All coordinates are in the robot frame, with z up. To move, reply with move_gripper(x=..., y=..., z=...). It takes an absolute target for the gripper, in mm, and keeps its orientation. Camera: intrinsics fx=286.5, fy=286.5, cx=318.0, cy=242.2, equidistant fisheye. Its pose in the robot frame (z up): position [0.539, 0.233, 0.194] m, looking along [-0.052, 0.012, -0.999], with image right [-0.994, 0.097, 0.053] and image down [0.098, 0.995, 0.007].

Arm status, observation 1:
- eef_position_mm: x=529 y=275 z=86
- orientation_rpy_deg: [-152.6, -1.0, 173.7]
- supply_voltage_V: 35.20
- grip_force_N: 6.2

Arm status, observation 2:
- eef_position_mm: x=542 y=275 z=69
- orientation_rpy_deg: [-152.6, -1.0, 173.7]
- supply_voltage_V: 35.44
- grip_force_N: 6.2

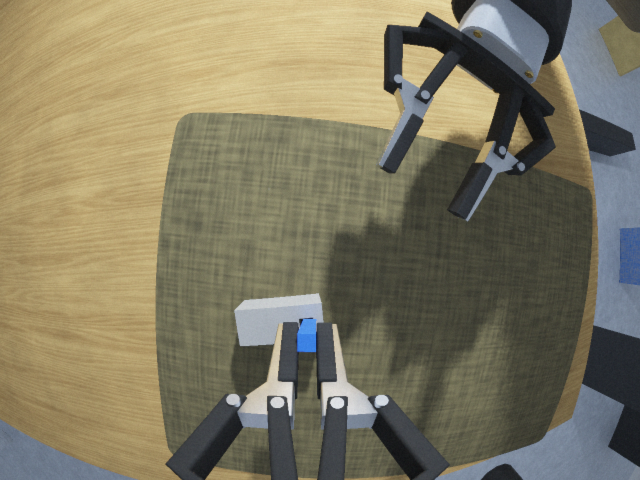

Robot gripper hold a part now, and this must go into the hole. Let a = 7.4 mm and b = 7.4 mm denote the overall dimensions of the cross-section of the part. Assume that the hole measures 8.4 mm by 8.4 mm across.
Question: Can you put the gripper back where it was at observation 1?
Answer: move_gripper(x=529, y=275, z=86)
